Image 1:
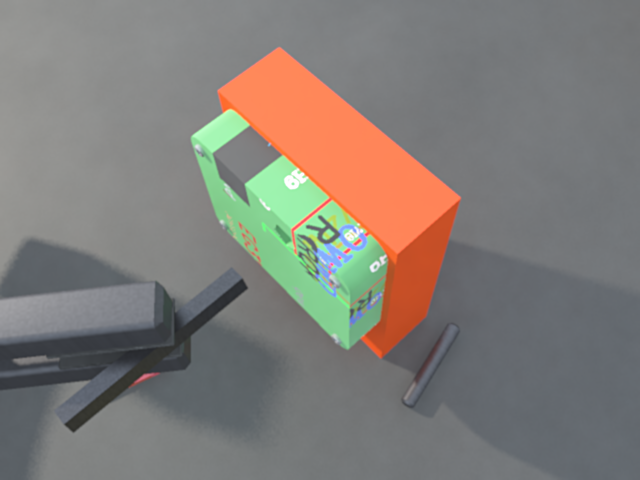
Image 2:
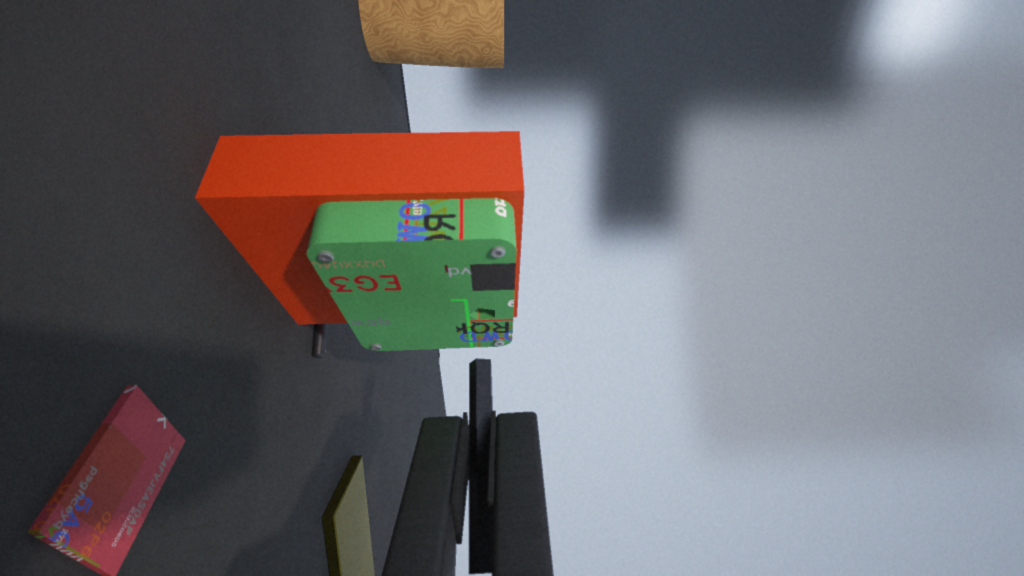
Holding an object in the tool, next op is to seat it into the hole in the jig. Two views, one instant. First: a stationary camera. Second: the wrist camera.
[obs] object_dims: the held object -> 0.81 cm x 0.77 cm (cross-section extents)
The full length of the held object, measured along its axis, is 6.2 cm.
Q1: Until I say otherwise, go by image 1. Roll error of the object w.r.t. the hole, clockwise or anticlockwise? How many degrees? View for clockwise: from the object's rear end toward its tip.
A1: 3.3° anticlockwise
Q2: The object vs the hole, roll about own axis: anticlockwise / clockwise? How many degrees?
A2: 3.3° anticlockwise
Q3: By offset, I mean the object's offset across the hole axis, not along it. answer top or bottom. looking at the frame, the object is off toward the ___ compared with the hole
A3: bottom
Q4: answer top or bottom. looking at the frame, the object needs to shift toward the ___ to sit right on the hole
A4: top
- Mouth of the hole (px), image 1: (284,237)
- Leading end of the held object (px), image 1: (239,277)
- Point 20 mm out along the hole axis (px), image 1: (233,278)
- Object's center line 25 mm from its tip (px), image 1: (171,332)
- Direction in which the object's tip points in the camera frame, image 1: [0.73, -0.61, 0.29]
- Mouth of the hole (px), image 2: (483,314)
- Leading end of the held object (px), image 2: (481,362)
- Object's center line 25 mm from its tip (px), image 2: (482,436)
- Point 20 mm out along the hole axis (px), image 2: (484,366)
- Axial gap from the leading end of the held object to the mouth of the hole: 18.4 mm
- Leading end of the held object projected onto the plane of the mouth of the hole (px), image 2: (480,315)
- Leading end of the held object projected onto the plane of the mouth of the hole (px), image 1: (285,239)
